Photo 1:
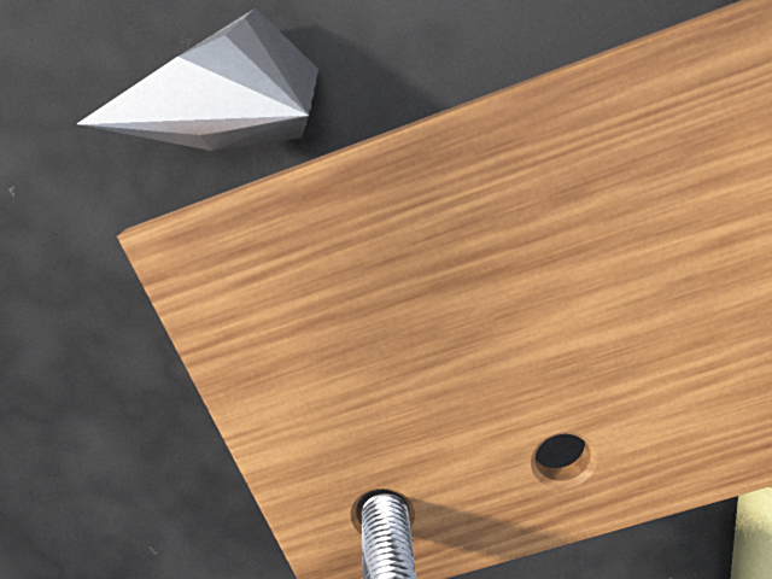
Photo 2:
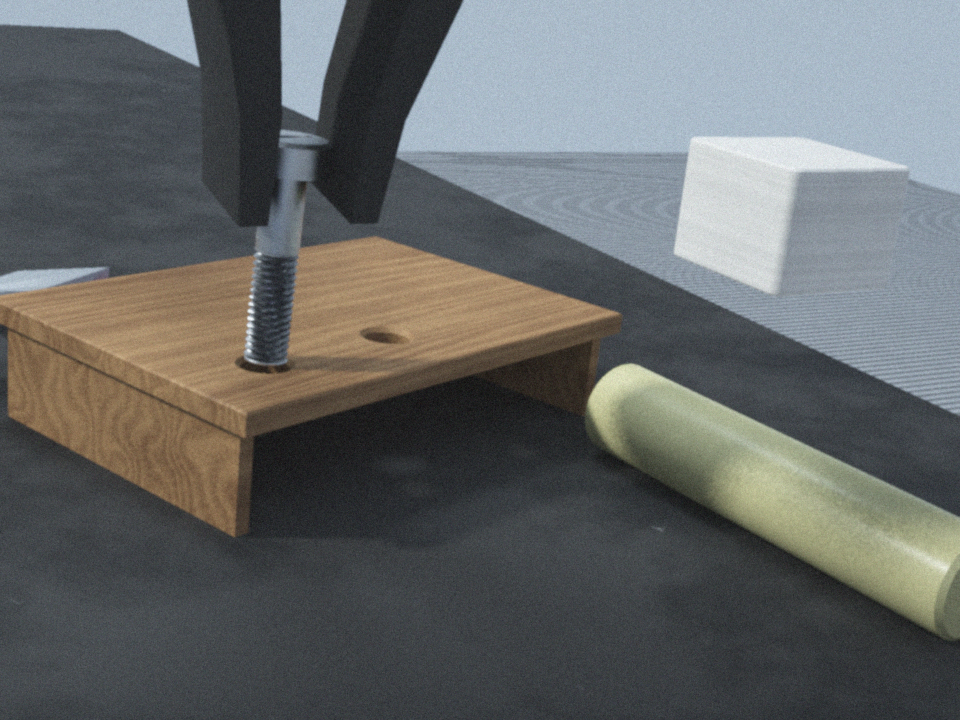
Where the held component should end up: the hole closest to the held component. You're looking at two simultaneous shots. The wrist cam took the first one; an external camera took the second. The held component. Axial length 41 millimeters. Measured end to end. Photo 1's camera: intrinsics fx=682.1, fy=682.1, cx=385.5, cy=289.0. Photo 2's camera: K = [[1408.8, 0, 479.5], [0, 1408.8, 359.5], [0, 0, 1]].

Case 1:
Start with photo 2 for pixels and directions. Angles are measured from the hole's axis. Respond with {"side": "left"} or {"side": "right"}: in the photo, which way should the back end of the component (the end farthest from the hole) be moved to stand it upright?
{"side": "left"}

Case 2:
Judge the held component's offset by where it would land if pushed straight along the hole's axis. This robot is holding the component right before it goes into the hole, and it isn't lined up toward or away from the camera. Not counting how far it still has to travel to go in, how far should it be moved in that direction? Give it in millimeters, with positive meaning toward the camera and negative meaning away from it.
+1.0 mm

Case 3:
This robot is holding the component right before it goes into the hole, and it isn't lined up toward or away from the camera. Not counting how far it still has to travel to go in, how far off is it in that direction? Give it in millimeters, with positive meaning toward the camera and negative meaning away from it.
-1.0 mm
